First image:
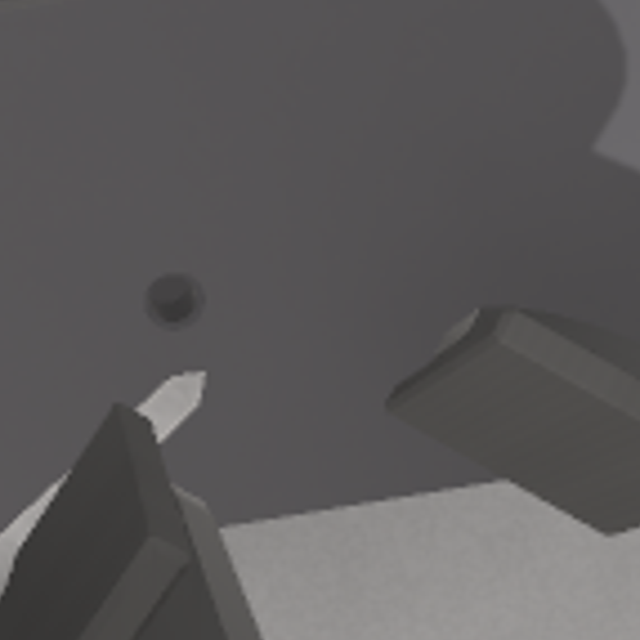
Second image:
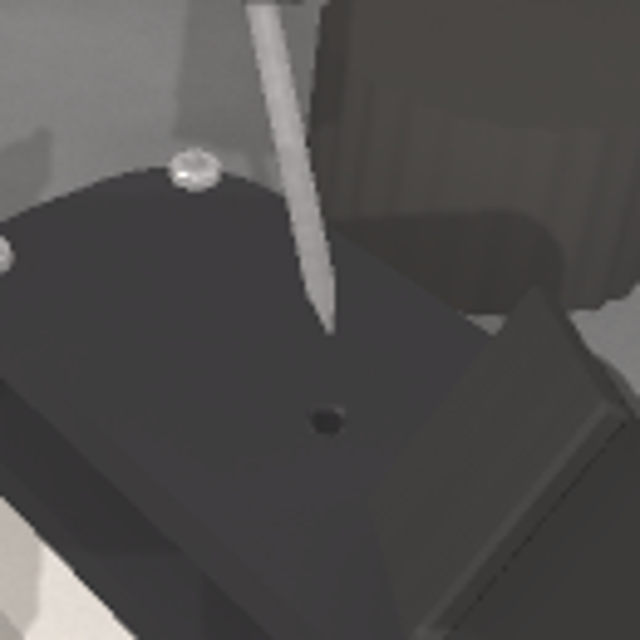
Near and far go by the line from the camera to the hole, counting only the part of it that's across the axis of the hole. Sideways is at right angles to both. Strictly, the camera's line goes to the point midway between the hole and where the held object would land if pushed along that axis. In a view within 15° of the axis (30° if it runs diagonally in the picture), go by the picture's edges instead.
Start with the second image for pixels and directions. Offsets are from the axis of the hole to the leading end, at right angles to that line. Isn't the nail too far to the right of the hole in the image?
No
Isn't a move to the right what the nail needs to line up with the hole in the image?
Yes
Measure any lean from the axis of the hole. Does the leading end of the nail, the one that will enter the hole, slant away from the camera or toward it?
toward
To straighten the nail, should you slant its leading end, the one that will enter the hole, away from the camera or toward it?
away
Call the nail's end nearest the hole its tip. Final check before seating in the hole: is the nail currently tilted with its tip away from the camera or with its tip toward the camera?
It is tilted with its tip 20° toward the camera.
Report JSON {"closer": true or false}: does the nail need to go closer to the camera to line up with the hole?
{"closer": false}
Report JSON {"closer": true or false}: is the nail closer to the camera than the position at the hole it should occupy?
{"closer": true}
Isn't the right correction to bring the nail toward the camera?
No
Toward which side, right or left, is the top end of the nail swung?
left
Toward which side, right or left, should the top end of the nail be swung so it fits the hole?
right
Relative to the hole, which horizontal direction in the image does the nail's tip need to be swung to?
Left
